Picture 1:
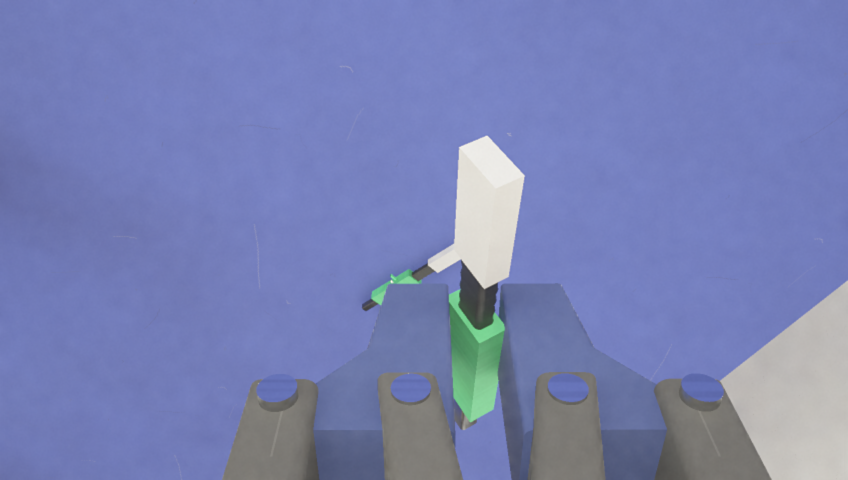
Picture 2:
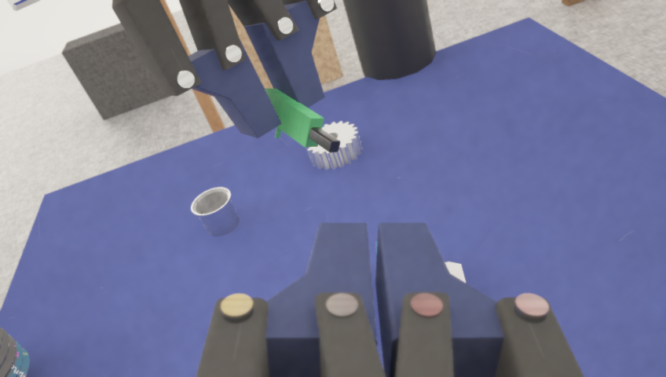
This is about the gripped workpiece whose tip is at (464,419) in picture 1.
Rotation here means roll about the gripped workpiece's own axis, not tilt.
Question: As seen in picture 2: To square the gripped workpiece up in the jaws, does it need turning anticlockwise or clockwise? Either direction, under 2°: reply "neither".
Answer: anticlockwise
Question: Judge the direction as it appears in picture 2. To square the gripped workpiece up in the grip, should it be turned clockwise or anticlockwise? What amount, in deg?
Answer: 30° anticlockwise
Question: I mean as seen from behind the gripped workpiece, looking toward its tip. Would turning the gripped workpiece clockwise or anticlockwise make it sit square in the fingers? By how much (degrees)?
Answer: 30° clockwise
